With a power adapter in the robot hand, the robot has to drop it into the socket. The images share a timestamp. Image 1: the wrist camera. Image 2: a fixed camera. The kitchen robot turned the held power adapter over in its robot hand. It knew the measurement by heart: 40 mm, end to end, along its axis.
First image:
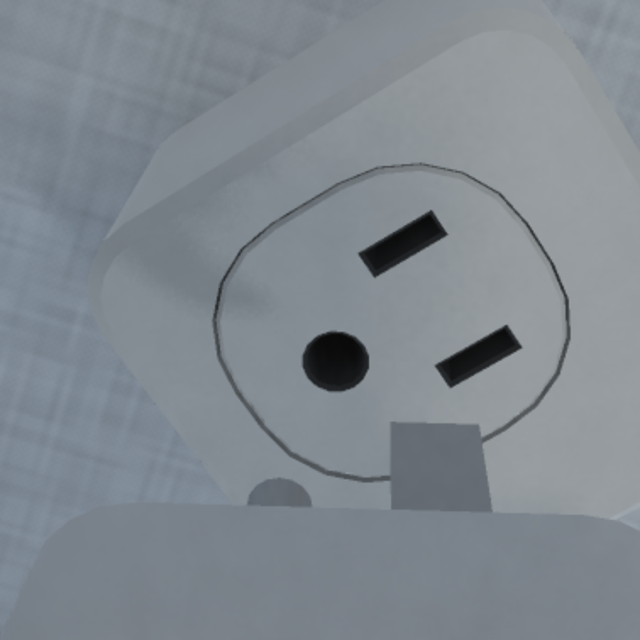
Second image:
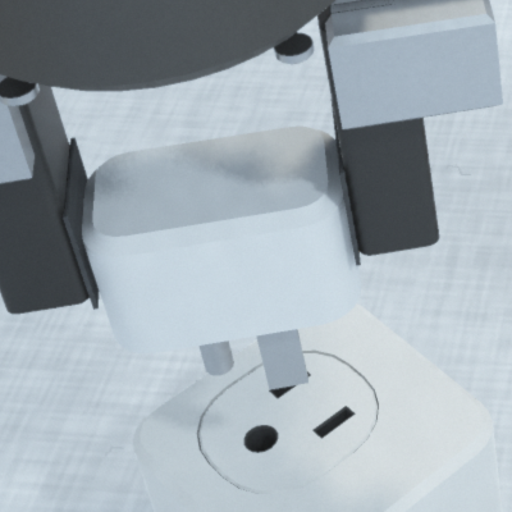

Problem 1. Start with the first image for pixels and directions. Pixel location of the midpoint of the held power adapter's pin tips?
[360, 504]

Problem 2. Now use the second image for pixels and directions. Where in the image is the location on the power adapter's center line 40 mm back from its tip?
[211, 180]

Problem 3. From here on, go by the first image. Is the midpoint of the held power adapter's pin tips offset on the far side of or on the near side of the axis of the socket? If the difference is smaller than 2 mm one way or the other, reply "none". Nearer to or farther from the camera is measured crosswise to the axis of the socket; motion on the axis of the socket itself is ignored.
Far side

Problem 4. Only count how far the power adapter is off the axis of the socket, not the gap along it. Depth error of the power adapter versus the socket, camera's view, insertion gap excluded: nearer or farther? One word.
farther

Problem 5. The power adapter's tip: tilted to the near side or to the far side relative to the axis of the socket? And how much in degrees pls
0 degrees

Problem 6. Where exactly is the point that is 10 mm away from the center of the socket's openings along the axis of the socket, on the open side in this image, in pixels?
[393, 384]

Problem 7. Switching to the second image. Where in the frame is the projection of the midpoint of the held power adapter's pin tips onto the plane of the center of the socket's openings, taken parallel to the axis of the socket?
[275, 440]

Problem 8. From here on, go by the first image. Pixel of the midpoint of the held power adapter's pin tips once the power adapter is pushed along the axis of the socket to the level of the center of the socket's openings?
[363, 372]

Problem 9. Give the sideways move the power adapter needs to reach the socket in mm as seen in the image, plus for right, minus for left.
+2.5 mm

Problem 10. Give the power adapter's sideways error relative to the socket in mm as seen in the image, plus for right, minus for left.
-2.5 mm

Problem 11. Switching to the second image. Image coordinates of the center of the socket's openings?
[288, 419]

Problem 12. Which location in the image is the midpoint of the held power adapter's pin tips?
[256, 360]

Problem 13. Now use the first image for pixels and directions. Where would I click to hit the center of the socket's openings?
[391, 329]

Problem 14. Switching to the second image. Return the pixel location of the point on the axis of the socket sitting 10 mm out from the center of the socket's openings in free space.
[279, 381]

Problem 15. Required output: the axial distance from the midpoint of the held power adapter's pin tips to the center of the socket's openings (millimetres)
20.6 mm

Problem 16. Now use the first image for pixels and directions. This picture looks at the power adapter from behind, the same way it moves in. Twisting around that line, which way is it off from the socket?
Clockwise.

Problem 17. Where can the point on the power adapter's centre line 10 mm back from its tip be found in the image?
[358, 592]
